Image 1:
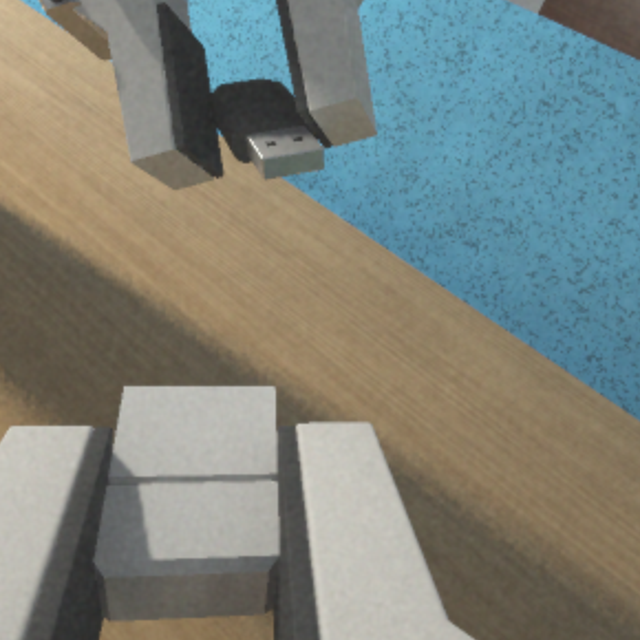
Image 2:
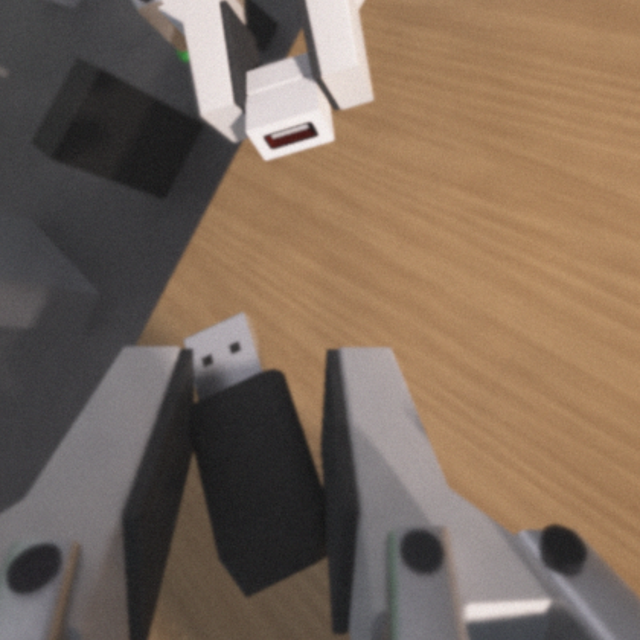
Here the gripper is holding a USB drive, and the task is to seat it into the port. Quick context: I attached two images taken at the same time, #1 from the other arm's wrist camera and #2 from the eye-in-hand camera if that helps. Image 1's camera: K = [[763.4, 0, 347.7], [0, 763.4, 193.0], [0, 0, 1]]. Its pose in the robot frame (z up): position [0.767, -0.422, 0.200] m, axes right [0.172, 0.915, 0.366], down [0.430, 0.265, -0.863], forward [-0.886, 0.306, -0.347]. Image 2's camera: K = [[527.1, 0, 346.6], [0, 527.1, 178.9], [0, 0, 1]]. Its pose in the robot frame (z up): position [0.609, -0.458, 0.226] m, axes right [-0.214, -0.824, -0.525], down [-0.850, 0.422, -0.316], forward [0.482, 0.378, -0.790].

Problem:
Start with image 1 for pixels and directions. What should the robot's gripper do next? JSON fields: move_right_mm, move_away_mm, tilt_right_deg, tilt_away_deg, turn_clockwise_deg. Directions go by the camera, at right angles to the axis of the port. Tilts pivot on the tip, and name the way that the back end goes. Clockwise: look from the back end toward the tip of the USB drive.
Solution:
{"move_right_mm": -14.4, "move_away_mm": 6.4, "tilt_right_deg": 14, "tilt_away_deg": -10, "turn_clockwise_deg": -6}
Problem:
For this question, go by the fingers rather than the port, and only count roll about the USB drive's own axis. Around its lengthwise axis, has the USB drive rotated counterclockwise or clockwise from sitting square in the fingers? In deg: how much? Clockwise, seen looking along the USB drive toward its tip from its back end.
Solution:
16.9° counterclockwise
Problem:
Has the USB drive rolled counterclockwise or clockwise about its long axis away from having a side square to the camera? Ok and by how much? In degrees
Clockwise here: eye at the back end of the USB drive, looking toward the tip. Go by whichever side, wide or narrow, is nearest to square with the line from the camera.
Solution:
29.0° counterclockwise
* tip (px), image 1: (294, 164)
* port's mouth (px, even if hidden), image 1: (200, 415)
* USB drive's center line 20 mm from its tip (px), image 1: (265, 125)
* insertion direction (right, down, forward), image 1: [0.10, 0.59, -0.80]
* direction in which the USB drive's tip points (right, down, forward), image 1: [0.35, 0.43, -0.83]
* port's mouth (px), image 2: (291, 135)
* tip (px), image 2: (217, 327)
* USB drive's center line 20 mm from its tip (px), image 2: (248, 436)
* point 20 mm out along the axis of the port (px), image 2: (294, 198)
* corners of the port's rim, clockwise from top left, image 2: (264, 136), (310, 122), (317, 135), (272, 148)
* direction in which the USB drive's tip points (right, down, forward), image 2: [-0.38, -0.77, 0.51]
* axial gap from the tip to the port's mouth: 50.6 mm
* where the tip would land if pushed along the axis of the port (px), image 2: (227, 133)
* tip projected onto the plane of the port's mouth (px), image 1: (309, 380)
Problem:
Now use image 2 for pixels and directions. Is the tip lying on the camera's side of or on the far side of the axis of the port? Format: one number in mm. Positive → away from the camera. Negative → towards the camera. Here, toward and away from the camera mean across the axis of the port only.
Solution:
-0.5
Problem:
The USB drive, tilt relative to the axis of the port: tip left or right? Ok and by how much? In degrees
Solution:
16.9° left
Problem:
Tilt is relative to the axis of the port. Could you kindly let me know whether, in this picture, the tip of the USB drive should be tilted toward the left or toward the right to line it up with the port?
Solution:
The tip should be tilted toward the right.
